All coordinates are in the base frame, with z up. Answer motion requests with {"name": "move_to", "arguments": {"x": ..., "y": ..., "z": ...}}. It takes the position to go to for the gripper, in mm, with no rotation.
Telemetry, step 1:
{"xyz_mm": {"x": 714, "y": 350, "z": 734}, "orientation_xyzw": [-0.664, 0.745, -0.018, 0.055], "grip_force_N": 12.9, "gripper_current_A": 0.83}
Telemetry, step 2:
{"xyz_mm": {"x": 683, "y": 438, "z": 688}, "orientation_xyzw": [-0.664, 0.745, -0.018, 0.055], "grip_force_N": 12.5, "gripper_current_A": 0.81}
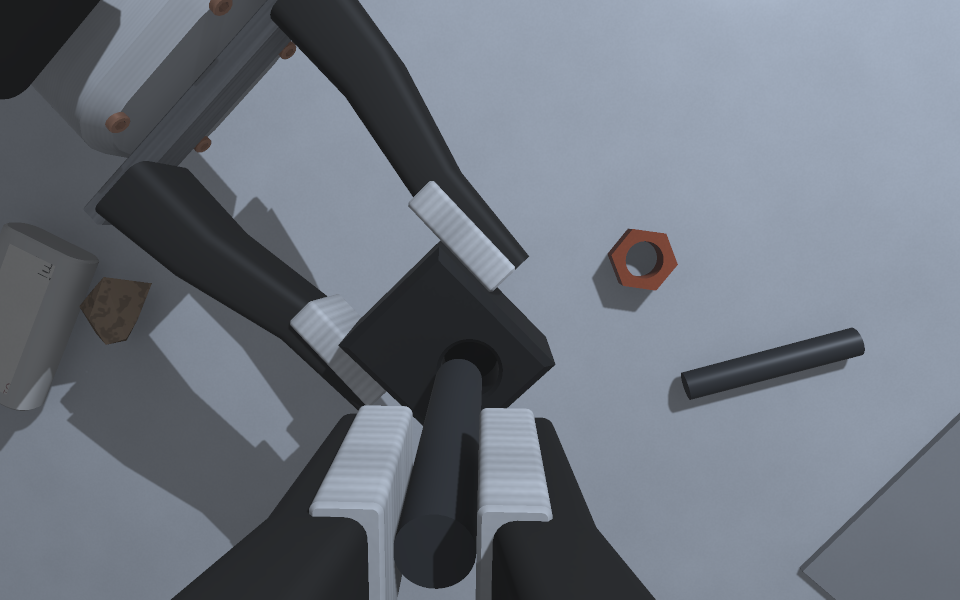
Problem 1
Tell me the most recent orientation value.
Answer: [-0.664, 0.745, -0.018, 0.055]

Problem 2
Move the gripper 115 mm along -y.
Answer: {"name": "move_to", "arguments": {"x": 683, "y": 323, "z": 688}}

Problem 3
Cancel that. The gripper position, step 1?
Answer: {"x": 714, "y": 350, "z": 734}

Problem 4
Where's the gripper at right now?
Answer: {"x": 683, "y": 438, "z": 688}
